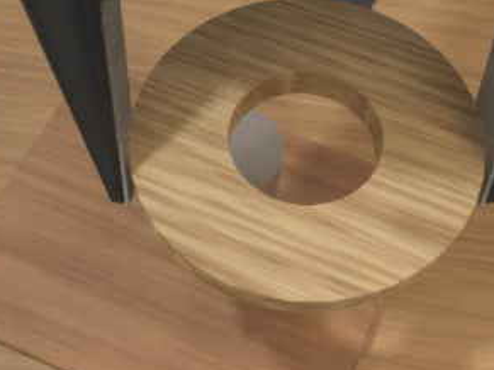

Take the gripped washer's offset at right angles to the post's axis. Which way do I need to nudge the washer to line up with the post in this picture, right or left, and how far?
Left, 13.9 mm
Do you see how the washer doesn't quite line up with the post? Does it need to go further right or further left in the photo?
It needs to go further left.
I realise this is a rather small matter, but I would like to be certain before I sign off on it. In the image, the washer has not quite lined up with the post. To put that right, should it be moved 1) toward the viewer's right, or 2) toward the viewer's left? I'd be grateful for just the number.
2
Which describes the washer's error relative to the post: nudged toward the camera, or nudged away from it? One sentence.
It's nudged toward the camera.
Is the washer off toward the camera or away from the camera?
toward the camera
